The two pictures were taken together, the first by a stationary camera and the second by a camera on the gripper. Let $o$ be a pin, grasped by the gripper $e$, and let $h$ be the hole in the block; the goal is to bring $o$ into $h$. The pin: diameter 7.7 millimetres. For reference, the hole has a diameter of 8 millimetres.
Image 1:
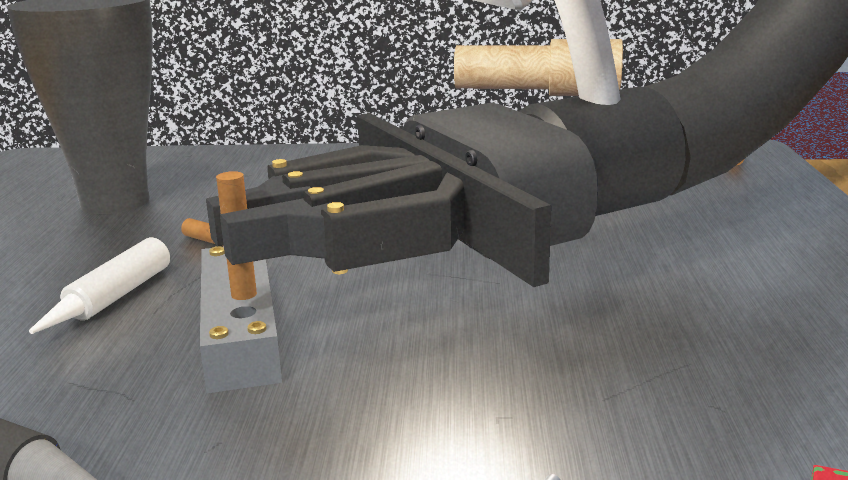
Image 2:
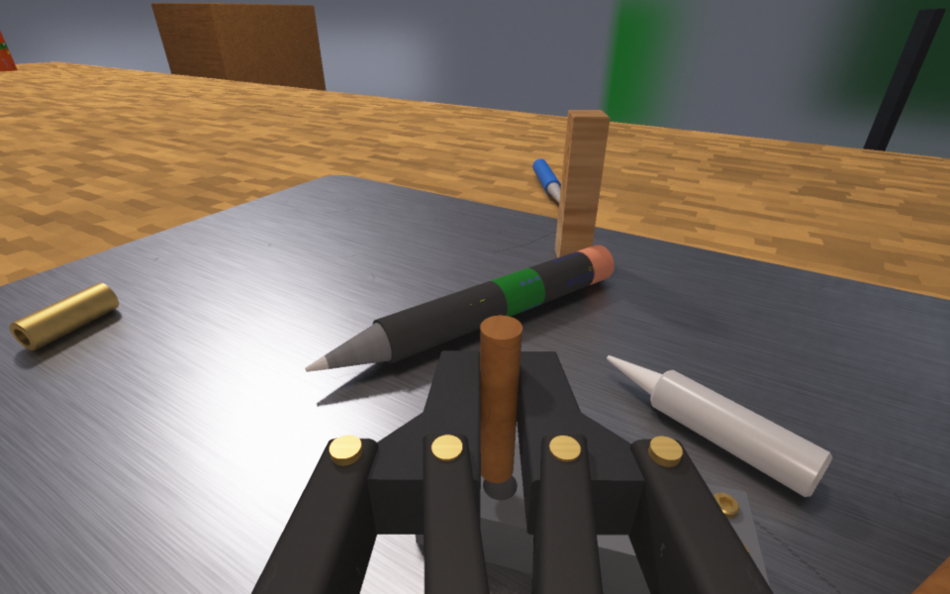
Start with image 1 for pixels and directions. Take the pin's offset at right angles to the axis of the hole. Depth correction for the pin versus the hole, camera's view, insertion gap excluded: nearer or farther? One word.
farther

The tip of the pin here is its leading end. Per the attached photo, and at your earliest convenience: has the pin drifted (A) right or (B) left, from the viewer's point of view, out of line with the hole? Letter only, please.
A
